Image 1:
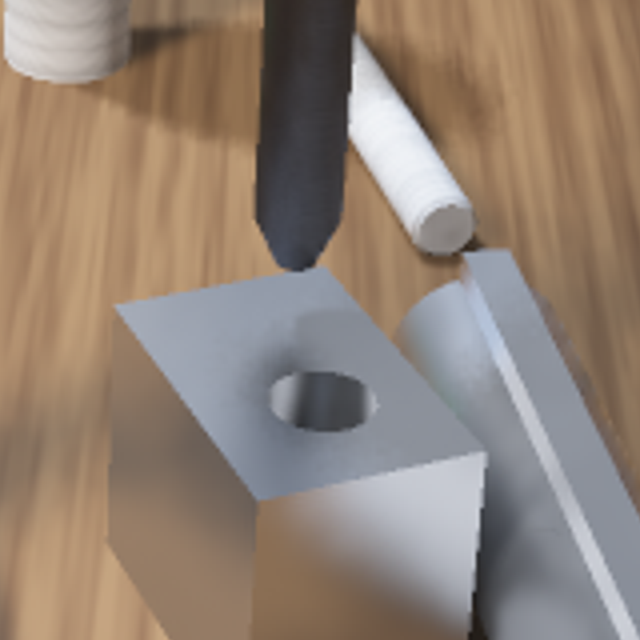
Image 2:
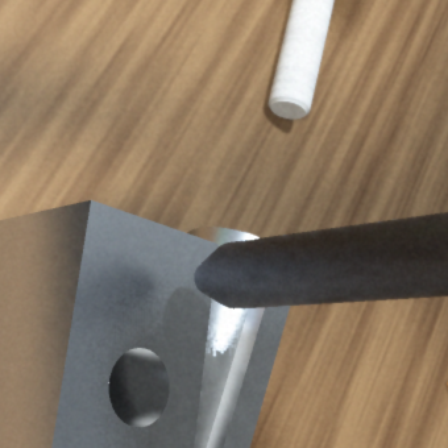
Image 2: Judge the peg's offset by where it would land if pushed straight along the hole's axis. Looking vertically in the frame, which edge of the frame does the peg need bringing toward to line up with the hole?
The bottom edge
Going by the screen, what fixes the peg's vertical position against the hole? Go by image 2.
Bring it lower
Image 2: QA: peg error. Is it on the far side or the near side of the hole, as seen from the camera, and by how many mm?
Far side, 9 mm
